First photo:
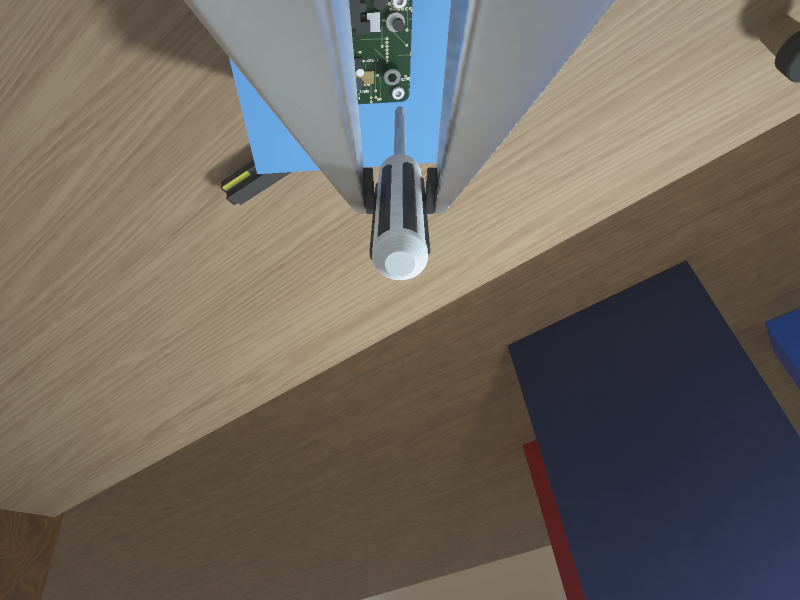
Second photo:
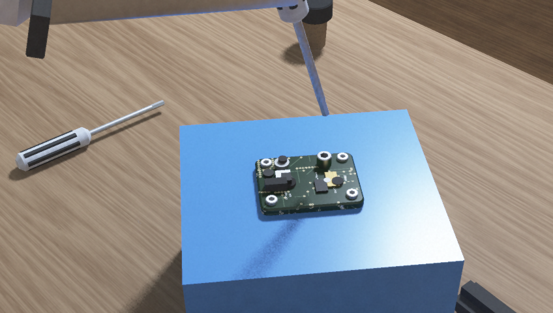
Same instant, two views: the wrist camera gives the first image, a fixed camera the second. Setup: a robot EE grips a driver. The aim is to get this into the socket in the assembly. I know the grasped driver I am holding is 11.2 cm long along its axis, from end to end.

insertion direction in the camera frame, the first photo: [-0.13, -0.78, 0.62]

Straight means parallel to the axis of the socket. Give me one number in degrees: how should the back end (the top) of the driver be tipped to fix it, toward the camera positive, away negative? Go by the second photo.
-10°

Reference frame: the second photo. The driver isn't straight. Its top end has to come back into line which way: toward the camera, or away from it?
away
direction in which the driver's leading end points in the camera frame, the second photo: [0.25, 0.64, 0.73]
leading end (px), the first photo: (399, 110)

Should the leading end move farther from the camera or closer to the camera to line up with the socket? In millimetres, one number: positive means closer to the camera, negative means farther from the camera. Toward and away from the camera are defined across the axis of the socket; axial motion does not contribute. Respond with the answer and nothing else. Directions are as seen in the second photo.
0.1
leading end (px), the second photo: (325, 113)
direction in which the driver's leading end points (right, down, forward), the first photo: [0.00, -0.60, 0.80]
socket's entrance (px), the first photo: (392, 77)
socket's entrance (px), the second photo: (324, 155)
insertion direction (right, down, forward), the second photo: [0.01, 0.77, 0.64]

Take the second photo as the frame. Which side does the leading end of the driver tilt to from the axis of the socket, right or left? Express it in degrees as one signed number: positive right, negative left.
13

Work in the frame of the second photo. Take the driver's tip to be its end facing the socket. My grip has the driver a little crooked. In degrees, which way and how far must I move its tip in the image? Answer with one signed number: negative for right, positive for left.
13°
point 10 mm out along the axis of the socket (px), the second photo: (324, 139)
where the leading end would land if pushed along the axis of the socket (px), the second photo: (324, 155)
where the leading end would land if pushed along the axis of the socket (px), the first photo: (392, 77)
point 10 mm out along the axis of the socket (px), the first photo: (395, 90)
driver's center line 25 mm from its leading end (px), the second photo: (314, 76)
